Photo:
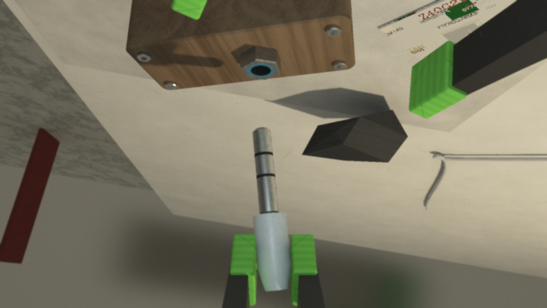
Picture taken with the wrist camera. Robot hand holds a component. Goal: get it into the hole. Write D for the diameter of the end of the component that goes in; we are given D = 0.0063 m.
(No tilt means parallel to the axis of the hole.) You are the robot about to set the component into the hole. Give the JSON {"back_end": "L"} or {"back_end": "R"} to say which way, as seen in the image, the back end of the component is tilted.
{"back_end": "R"}
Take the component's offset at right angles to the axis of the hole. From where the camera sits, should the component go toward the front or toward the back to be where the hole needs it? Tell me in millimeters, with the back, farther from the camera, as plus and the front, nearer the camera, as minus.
-8.2 mm
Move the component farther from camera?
No
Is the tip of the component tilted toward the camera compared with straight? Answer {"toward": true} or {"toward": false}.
{"toward": true}
